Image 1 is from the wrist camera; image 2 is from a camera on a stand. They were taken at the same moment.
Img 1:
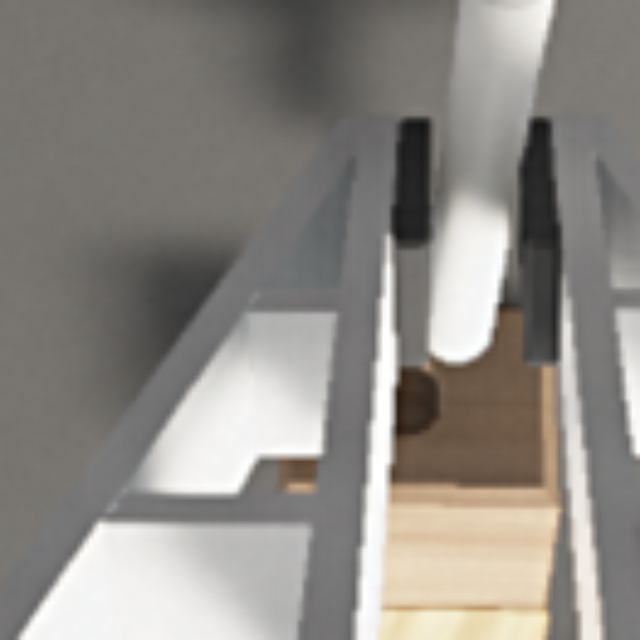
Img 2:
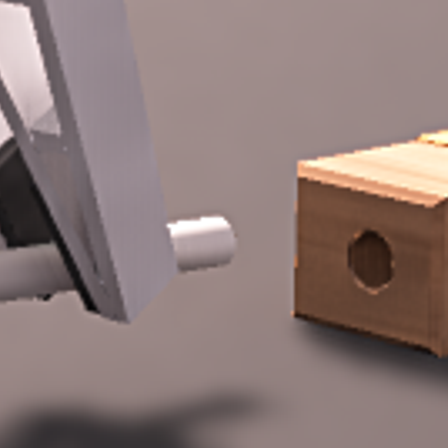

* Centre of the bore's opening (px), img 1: (402, 396)
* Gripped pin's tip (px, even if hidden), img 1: (452, 331)
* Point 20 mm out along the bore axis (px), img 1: (405, 280)
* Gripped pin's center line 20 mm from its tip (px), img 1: (474, 197)
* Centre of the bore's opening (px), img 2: (370, 260)
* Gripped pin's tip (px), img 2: (224, 240)
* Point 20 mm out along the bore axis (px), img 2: (250, 286)
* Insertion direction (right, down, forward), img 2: [0.69, -0.12, 0.71]
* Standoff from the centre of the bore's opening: 21 mm
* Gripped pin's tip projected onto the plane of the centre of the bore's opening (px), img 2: (348, 215)
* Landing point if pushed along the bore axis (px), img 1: (445, 448)
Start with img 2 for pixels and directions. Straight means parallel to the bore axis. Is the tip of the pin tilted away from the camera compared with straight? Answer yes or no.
no
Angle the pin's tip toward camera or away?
away
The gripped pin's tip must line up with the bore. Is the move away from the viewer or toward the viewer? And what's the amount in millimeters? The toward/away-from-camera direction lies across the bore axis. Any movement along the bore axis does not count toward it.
2 mm toward
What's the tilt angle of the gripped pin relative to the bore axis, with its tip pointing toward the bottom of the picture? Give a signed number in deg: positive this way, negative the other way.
+2
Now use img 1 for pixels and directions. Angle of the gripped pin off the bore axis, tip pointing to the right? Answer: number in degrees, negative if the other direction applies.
-3
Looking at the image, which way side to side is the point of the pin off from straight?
Left
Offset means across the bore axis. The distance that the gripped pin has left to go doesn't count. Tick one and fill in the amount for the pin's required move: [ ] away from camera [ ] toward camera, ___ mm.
Away from camera, 5 mm
